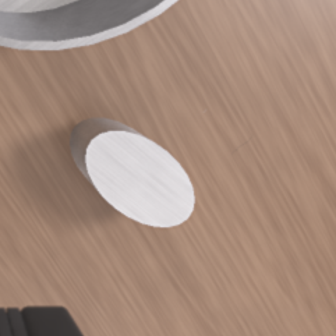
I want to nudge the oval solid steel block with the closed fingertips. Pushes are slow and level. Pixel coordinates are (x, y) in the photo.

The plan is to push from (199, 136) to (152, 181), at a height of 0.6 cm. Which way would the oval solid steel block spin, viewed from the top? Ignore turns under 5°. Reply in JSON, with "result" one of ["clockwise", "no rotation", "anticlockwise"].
{"result": "clockwise"}
